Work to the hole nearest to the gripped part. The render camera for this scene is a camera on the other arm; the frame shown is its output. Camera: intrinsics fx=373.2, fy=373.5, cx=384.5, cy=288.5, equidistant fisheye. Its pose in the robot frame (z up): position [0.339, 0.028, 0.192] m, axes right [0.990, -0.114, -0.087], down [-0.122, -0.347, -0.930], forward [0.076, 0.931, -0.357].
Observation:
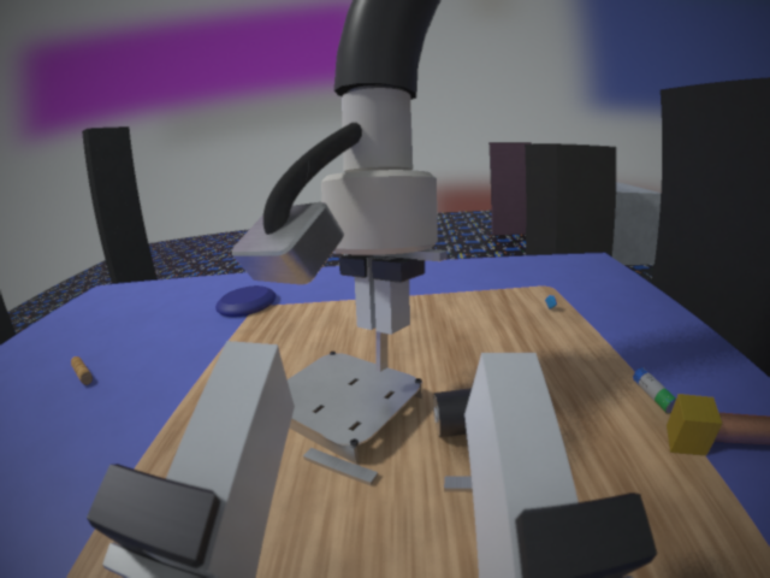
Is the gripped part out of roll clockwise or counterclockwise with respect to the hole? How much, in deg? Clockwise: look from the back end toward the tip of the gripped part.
Hard to tell from this view: probably between 29° clockwise and 8° counterclockwise. A closer look or another angle would help.
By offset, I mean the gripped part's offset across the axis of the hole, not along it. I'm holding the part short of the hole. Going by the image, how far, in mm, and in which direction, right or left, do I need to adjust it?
3.6 mm, right
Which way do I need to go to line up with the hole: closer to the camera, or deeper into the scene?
Closer to the camera.
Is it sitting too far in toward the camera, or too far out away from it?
Too far out away from it
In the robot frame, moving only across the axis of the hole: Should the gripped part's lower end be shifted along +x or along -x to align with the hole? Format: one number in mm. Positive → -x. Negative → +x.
-3.1
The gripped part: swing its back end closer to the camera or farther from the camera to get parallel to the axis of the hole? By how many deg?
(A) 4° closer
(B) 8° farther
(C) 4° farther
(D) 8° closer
D
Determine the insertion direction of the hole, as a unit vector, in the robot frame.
[0.00, 0.00, -1.00]
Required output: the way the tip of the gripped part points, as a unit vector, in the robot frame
[-0.11, -0.12, -0.99]
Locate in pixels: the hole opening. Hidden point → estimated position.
(389, 394)
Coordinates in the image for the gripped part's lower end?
(381, 369)
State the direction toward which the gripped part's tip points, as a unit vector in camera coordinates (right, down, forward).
[-0.01, 0.97, 0.23]
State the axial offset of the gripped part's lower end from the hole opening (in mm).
19.0
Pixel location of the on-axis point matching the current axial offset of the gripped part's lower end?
(387, 374)
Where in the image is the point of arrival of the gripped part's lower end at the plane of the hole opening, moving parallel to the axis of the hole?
(384, 389)
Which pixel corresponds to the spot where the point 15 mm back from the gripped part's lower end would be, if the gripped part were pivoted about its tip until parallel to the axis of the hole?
(380, 352)
